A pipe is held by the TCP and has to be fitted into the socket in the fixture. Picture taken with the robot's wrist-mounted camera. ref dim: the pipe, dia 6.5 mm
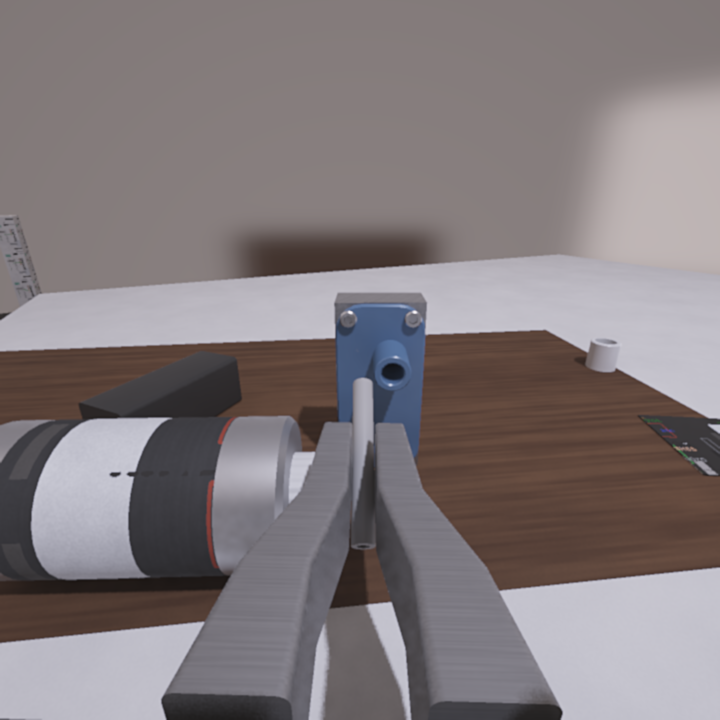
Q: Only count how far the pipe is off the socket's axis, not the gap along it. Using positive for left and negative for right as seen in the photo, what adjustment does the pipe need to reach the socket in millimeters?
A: -10.8 mm
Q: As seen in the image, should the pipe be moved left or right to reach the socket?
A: Right
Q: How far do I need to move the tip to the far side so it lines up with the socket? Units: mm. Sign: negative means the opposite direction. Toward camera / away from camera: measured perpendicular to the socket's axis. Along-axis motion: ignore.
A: 2.8
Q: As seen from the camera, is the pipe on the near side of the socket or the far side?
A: near
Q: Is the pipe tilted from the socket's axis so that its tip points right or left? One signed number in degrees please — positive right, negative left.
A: 2
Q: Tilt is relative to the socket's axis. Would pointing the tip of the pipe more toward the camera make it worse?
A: Yes
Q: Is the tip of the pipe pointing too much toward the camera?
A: Yes
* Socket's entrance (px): (392, 374)
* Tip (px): (362, 383)
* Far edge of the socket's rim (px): (393, 384)
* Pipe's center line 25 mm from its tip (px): (363, 452)
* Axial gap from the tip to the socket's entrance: 12.4 mm
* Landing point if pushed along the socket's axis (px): (363, 369)
